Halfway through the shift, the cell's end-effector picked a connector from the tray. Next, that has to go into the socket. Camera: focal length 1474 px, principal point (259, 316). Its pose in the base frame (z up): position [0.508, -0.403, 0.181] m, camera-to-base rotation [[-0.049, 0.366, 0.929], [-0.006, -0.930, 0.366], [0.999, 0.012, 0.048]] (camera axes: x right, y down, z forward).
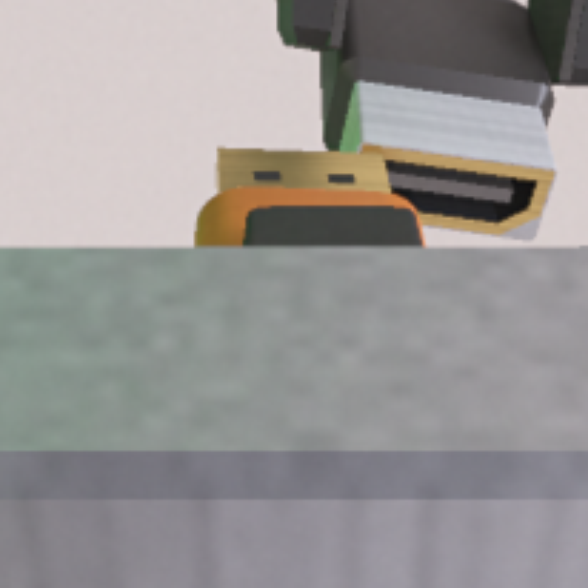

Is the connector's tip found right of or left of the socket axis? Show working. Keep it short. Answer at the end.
Tip at (297, 171), socket at (449, 192)
Gap along the axis ≈ 0.6 mm
Pushed straight in, it lands at (297, 167)
Its miss has a component of 148.9 px left
Scale that way ≈ 11.66 px/mm
Offset = 148.9 / 11.66 = 12.8 mm
=> Left

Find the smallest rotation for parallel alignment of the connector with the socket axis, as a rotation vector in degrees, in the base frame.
[4, -2, -1]

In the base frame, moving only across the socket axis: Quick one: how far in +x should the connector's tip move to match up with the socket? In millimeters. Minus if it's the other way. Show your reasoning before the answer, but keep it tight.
Move right ≈ 12.8 mm, along [-0.16, 0.05, 0.99]
Move away from the camera ≈ 4.2 mm, along [0.86, -0.49, 0.16]
x: 12.8 × -0.16 + 4.2 × 0.86 = 1.6 mm
=> 1.6

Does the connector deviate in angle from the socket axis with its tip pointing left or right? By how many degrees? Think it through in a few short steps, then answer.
Tip at (297, 171)
10 mm back along its center line: (307, 241)
If it were straight, that would be at (298, 240)
The difference has a component of 8.4 px right
At about 12.49 px/mm, that's 8.4 / 12.49 = 0.7 mm
Its back end leans asin(0.7 / 10) = 4° that way, so its tip points left
=> Left, 4°

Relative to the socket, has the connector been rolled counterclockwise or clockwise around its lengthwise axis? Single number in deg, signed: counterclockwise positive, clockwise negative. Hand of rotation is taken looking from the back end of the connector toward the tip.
4

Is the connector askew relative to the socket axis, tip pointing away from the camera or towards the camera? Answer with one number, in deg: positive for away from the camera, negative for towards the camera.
-1

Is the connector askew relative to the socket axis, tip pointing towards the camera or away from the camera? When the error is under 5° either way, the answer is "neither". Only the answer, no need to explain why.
neither

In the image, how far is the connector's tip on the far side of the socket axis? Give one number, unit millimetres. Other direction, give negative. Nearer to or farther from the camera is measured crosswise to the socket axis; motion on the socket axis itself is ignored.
-4.2

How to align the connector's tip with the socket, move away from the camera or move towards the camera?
Away
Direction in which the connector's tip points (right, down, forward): [-0.06, -0.64, 0.77]
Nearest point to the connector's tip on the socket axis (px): (449, 196)
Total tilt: 4°
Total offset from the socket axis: 13.4 mm
